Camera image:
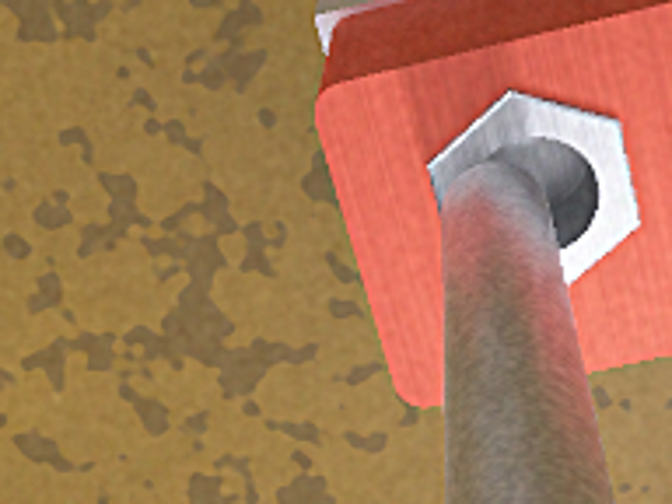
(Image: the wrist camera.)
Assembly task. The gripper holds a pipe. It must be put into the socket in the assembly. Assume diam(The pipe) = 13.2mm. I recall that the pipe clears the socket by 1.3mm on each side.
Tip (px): (495, 213)
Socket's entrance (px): (535, 197)
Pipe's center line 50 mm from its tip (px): (515, 391)
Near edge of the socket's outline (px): (528, 137)
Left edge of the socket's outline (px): (471, 205)
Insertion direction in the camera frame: [0.00, -0.41, 0.91]
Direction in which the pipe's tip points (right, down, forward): [0.00, -0.35, 0.94]
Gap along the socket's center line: 2.0 mm
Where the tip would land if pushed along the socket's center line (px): (494, 207)

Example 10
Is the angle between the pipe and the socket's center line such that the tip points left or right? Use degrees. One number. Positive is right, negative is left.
-1

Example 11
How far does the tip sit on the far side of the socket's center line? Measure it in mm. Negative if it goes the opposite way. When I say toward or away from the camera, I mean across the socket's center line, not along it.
+0.7

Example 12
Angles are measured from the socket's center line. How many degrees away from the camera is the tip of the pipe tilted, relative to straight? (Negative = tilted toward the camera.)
4°
